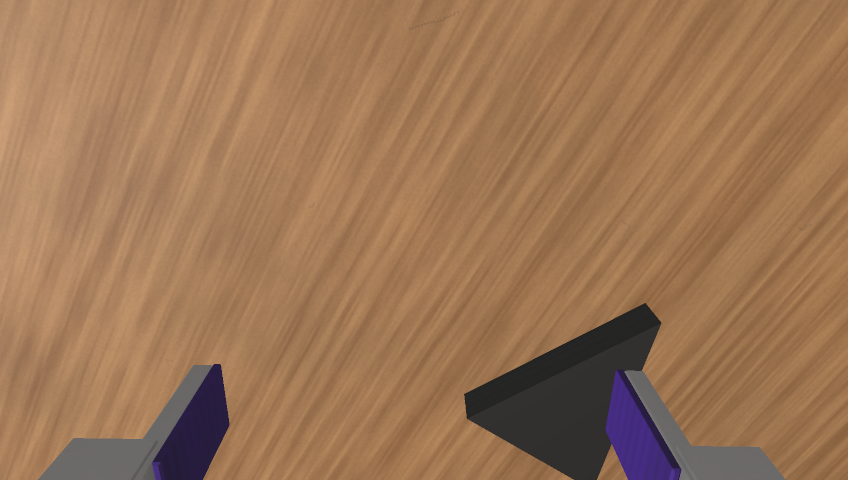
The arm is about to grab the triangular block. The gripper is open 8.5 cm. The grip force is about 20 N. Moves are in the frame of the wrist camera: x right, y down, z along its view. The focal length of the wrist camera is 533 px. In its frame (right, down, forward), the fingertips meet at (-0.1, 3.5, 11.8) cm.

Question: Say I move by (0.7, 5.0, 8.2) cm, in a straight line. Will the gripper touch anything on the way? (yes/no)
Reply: yes

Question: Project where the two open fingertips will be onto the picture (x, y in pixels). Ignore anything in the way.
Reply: (324, 465) and (551, 468)

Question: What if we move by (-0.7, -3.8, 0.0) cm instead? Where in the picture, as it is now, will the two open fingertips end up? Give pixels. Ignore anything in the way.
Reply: (195, 220) and (579, 226)

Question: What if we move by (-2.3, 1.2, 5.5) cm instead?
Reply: (217, 383) and (480, 387)

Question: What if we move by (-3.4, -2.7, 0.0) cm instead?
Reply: (74, 271) and (458, 276)

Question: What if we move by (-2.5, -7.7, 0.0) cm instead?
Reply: (113, 47) and (497, 54)

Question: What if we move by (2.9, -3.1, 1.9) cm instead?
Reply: (366, 251) and (696, 256)

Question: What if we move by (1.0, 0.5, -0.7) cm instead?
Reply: (260, 427) and (669, 433)
